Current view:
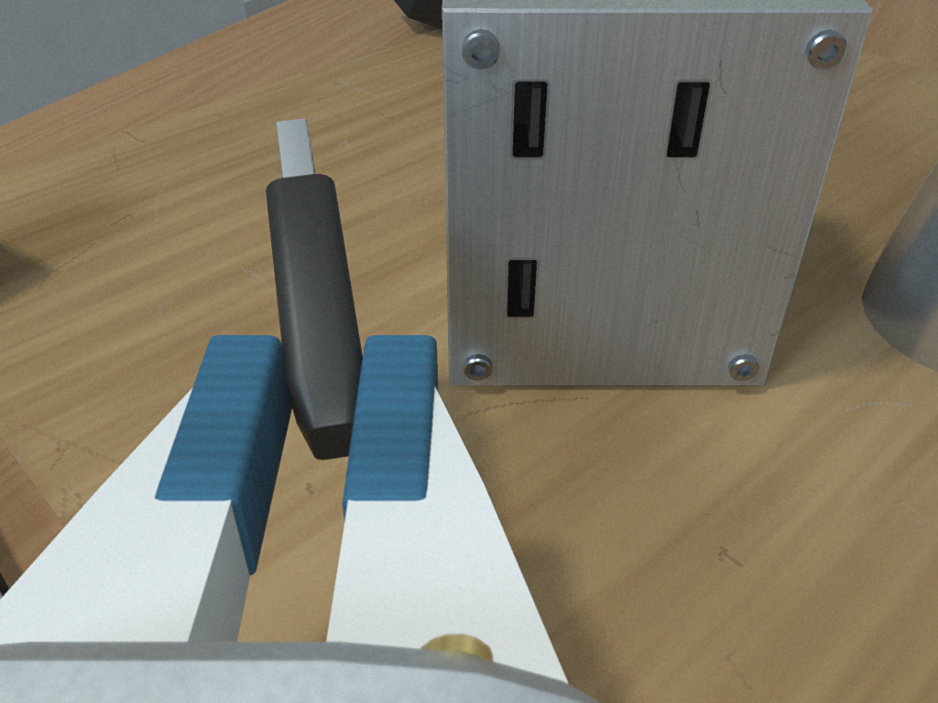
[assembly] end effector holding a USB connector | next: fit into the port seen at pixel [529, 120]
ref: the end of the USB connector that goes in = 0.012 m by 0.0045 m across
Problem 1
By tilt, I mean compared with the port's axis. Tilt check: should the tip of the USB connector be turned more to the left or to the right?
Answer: right
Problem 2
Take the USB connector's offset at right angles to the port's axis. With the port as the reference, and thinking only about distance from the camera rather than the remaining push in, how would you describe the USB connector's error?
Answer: Further from the camera than the target
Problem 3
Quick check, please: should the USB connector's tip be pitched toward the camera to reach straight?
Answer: No
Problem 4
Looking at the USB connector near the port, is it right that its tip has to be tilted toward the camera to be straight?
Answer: No
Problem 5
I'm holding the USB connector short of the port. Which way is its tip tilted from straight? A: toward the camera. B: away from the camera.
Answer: A
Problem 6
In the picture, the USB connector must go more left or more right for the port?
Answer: More right
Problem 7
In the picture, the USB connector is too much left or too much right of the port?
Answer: Too much left
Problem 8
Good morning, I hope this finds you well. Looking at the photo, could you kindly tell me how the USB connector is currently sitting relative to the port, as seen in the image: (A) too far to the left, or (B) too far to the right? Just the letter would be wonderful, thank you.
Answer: A
